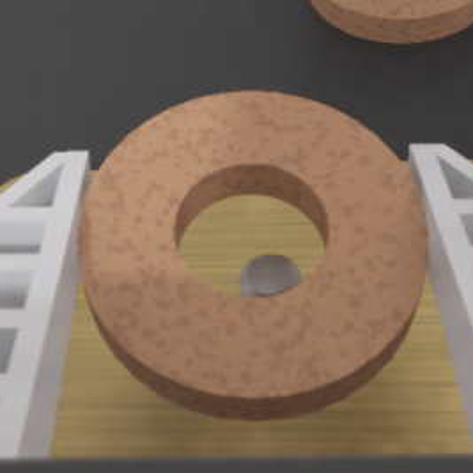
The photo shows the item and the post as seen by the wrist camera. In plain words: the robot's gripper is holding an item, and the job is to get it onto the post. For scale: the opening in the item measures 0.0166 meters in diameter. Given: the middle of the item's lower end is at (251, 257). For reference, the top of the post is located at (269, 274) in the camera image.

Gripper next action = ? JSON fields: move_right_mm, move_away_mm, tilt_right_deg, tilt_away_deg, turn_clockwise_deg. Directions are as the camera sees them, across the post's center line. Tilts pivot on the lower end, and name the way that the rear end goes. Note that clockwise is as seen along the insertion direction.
{"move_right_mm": 1.8, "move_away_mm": 1.1, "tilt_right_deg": -4, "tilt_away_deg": 6, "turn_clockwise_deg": 0}

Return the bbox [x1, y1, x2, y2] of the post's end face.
[247, 256, 291, 293]

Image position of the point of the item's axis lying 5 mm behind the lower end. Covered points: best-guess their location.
(251, 234)

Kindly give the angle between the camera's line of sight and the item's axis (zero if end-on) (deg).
29

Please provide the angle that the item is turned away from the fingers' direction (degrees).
68

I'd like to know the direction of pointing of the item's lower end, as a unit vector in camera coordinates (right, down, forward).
[0.04, 0.63, 0.78]

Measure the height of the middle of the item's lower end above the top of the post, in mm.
5.5

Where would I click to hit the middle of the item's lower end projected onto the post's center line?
(265, 246)

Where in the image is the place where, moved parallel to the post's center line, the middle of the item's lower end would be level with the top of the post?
(255, 284)

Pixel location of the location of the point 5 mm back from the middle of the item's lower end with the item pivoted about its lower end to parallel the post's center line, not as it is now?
(247, 230)
